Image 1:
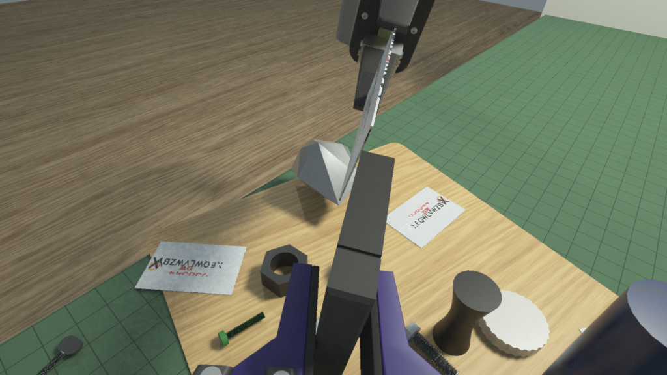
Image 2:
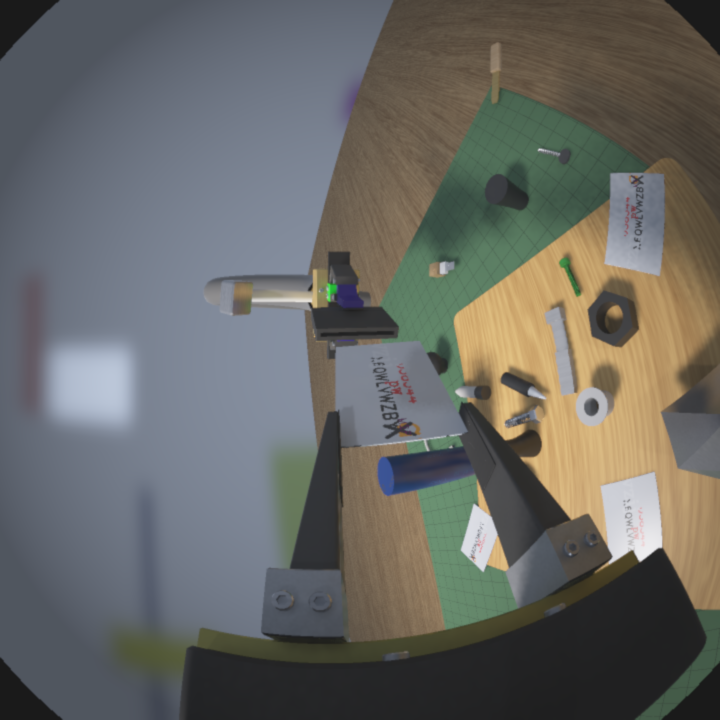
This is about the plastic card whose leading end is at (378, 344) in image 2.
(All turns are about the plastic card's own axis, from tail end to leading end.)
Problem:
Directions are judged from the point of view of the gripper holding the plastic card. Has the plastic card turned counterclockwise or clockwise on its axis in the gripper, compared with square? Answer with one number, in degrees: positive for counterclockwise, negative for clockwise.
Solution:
3
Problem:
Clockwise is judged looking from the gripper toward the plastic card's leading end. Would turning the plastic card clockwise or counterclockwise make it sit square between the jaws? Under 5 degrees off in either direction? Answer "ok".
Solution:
ok
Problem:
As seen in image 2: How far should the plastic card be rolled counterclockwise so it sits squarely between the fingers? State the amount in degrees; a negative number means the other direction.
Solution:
-3
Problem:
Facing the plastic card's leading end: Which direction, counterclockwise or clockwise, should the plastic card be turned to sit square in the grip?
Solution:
counterclockwise
